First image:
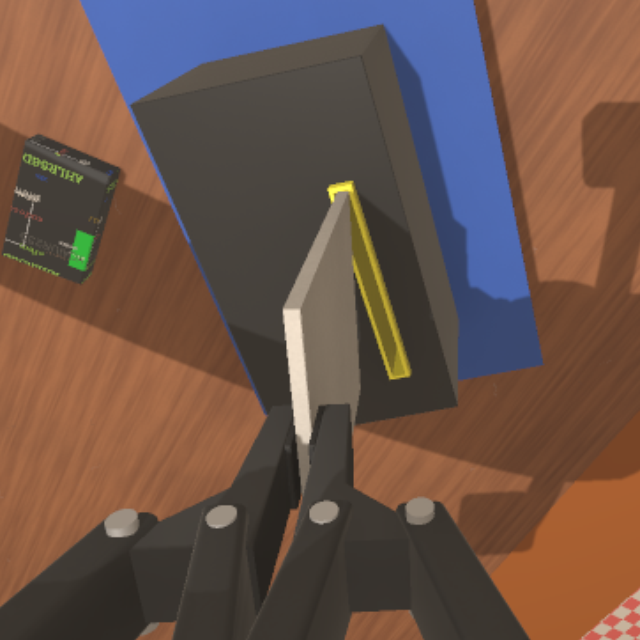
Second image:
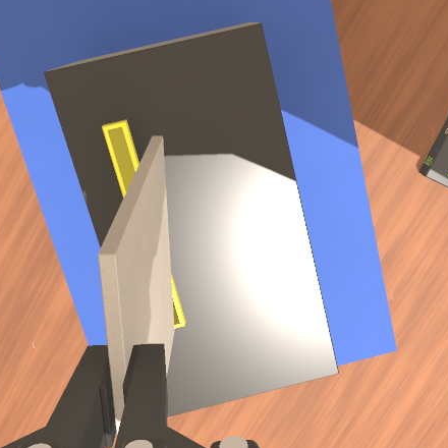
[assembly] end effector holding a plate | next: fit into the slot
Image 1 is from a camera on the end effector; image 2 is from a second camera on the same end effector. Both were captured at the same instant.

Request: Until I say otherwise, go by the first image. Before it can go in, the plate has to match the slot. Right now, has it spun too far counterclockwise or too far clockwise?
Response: clockwise
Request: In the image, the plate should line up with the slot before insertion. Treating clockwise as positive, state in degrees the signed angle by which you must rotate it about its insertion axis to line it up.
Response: -13°
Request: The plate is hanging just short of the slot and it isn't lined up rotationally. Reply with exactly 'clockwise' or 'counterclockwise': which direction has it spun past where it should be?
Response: clockwise
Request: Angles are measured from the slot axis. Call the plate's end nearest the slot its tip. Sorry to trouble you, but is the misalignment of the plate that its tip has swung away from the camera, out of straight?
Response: Yes
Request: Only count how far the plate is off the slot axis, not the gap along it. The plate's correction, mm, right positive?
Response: 6.2 mm
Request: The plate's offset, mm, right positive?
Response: -6.2 mm
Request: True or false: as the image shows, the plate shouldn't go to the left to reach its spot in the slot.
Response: True
